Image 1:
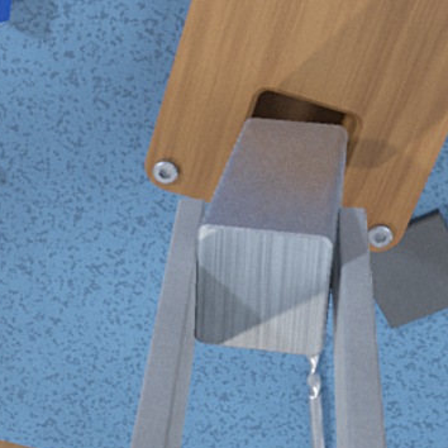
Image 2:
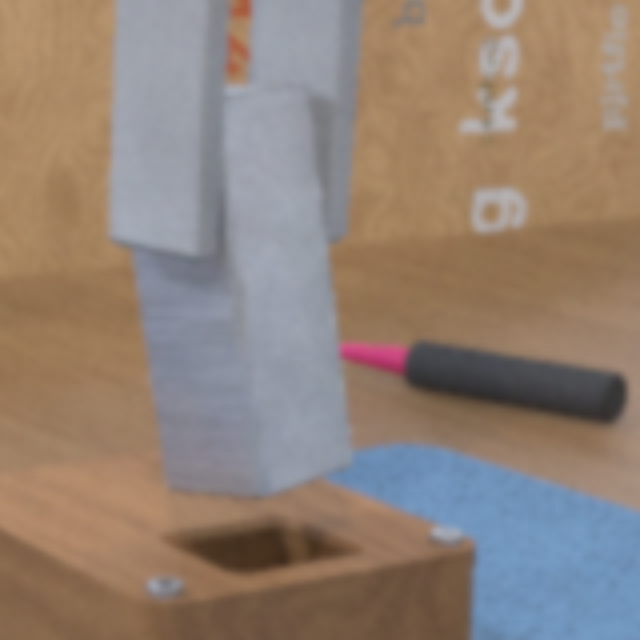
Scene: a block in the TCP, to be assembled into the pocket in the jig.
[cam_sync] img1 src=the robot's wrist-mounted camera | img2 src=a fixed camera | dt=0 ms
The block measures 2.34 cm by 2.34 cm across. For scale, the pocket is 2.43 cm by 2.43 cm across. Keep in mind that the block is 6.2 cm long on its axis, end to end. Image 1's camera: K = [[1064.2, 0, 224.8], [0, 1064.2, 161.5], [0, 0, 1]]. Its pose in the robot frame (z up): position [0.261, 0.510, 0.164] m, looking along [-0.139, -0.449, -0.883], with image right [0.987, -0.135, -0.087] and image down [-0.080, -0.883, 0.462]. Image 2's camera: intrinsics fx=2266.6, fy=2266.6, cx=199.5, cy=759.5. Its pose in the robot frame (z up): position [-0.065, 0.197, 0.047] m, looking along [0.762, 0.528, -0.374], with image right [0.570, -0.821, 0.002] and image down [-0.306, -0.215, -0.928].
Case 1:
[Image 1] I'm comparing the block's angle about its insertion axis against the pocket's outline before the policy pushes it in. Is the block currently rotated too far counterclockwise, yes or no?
Yes.
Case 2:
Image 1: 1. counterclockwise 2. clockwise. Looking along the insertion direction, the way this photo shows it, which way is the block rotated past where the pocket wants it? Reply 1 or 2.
1
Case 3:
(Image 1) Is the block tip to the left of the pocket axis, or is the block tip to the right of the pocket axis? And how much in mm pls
0.1 mm left
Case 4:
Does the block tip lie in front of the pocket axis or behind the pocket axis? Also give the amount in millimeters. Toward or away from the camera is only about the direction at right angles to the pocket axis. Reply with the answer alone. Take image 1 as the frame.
0.4 mm in front
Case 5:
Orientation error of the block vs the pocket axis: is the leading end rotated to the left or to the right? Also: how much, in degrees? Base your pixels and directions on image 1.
3.9° right
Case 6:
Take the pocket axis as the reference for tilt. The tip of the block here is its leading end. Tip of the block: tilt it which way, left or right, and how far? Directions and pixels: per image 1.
3.9° to the left
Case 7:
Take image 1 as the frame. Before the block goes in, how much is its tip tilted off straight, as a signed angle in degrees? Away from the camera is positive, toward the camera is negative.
+7.4°
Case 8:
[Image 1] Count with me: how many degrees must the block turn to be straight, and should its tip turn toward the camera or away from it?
7.4 degrees, toward the camera.
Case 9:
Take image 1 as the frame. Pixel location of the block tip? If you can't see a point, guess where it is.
(292, 169)
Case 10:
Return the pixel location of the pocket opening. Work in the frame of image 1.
(294, 149)
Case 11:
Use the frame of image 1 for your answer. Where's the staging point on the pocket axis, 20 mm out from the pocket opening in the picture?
(291, 189)
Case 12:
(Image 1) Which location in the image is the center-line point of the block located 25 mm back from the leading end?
(281, 211)
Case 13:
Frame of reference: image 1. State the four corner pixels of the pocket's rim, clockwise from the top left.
(260, 89), (360, 119), (326, 205), (231, 177)
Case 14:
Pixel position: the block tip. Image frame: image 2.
(260, 478)
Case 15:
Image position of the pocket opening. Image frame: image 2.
(261, 543)
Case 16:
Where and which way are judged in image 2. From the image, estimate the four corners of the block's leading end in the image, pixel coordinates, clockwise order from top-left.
(166, 491), (256, 458), (354, 465), (263, 499)
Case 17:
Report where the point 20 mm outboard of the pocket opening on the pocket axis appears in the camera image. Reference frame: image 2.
(262, 426)
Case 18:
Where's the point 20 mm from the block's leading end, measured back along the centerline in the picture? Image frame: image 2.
(244, 358)
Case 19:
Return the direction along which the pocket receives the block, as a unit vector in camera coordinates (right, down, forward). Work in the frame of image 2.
[0.00, 0.93, 0.37]
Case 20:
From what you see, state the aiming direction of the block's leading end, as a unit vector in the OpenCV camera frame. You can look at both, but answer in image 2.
[0.14, 0.93, 0.33]
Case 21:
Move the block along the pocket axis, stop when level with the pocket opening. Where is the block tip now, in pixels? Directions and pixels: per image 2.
(259, 543)
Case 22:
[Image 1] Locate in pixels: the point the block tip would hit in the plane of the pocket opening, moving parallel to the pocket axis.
(294, 147)
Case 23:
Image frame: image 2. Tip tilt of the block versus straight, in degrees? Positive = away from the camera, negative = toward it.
-2.1°
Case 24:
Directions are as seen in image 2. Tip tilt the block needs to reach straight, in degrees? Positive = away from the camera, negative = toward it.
+2.1°
